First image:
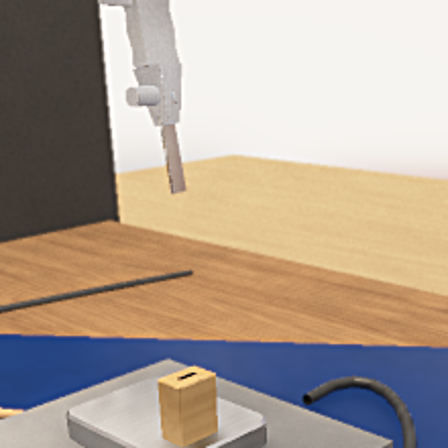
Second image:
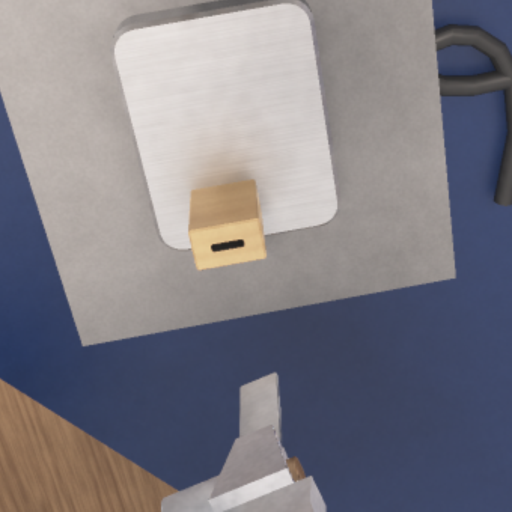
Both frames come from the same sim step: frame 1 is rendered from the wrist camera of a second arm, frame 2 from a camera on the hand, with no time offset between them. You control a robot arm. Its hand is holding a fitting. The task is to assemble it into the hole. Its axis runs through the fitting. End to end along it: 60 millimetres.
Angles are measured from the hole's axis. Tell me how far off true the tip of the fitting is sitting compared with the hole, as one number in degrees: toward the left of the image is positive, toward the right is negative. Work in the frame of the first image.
-7°
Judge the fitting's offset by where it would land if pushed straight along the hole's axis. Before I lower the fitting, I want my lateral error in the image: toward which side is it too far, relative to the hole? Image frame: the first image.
The right.
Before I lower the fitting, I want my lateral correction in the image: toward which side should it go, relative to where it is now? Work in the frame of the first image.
The left.
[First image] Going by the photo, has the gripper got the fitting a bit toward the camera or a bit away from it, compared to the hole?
A bit away from the camera, 6.1 mm.
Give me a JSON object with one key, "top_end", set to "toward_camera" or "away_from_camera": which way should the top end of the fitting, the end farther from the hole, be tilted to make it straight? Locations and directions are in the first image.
{"top_end": "toward_camera"}
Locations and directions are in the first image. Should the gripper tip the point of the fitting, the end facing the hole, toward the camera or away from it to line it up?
Away from it
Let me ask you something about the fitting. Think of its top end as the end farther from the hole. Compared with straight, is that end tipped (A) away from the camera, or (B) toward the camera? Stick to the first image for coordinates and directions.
A
